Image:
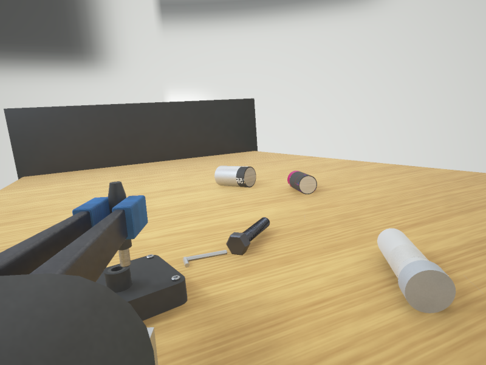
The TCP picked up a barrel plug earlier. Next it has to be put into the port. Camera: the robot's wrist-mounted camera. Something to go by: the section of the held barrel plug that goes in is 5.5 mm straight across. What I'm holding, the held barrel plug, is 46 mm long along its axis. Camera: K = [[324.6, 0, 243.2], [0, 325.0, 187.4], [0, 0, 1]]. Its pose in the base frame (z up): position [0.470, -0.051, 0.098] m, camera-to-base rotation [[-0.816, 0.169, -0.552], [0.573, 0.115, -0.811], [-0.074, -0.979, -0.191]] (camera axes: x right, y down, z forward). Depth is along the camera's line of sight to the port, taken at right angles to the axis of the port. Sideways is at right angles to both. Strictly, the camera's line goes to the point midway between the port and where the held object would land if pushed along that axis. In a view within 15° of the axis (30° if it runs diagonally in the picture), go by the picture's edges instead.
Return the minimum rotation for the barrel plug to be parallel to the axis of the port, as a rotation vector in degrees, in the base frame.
[2, 1, 0]
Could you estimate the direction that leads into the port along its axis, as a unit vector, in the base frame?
[0.00, 0.00, -1.00]
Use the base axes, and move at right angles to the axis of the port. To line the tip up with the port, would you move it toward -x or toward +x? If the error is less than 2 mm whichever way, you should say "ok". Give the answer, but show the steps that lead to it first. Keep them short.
Move to the right ≈ -4.7 mm, along [-0.98, 0.20, 0.00]
Move further from the camera ≈ 5.3 mm, along [-0.20, -0.98, 0.00]
x: -4.7 × -0.98 + 5.3 × -0.2 = 3.5 mm
=> +x
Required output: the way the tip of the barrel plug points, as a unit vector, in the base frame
[0.02, -0.03, -1.00]
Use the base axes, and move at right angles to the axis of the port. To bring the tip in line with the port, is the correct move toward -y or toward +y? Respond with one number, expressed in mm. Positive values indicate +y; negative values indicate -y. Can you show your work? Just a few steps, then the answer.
Move to the right ≈ -4.7 mm, along [-0.98, 0.20, 0.00]
Move further from the camera ≈ 5.3 mm, along [-0.20, -0.98, 0.00]
y: -4.7 × 0.2 + 5.3 × -0.98 = -6.1 mm
=> -6.1
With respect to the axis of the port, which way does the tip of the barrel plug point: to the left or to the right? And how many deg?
left, 1°
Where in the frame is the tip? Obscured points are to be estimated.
(125, 265)
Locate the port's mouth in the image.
(116, 268)
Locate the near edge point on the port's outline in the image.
(117, 271)
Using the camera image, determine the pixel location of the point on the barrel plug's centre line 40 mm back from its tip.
(116, 194)
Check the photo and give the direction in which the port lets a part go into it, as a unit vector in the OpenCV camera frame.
[0.07, 0.98, 0.19]
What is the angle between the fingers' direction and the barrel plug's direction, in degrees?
90°
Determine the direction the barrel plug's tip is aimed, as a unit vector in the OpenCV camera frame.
[0.04, 0.98, 0.20]
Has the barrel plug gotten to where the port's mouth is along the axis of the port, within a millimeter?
no
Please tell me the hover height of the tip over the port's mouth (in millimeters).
2.7 mm
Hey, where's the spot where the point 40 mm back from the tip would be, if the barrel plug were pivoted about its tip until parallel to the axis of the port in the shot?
(114, 194)
